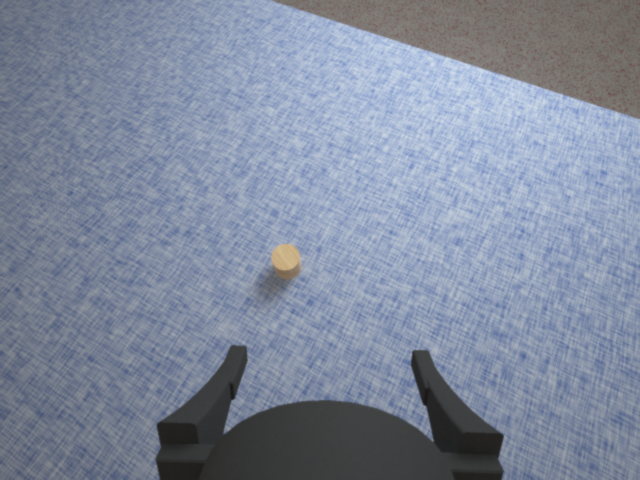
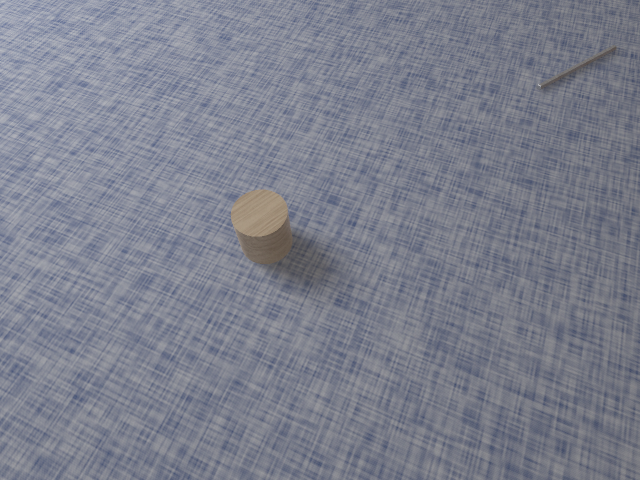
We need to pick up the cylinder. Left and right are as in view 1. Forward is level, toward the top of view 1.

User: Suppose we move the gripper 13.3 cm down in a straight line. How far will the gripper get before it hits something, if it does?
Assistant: About 12.7 cm
